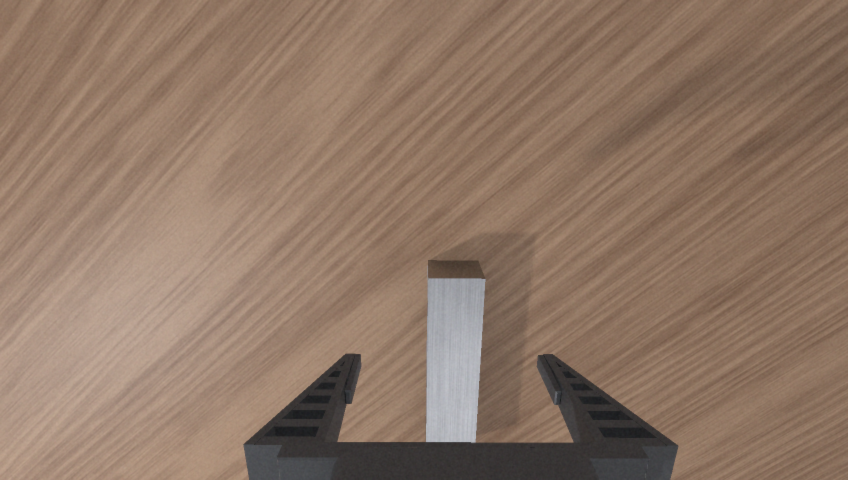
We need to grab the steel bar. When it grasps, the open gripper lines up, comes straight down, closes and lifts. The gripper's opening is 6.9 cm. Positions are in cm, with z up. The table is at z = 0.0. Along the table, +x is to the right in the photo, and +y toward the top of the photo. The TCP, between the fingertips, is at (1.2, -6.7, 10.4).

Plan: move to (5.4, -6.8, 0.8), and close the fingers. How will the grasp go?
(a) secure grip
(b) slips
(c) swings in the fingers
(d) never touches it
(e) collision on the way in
e
